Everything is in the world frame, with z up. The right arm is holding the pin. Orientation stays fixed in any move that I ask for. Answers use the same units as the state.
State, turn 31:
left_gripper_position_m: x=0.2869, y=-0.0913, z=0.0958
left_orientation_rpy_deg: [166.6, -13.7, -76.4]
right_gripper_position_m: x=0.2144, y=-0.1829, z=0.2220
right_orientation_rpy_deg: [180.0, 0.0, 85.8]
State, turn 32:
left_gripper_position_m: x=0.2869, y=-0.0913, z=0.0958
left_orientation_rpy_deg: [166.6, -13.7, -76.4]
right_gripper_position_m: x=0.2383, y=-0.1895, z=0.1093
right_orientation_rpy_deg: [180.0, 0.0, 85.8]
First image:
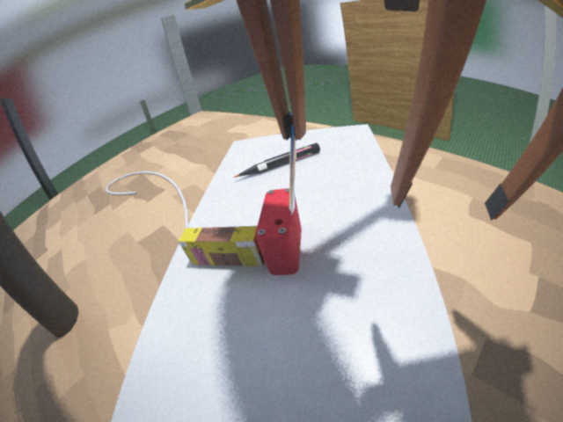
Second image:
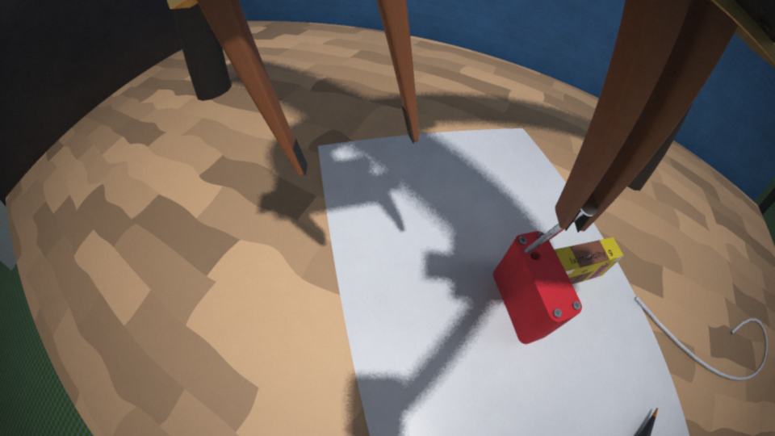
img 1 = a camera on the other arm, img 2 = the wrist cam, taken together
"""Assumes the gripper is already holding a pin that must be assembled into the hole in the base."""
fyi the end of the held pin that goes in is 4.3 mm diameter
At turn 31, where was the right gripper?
x=0.2144, y=-0.1829, z=0.2220
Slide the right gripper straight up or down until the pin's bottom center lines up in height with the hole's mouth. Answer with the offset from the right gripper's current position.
x=0.0000, y=0.0000, z=-0.0061
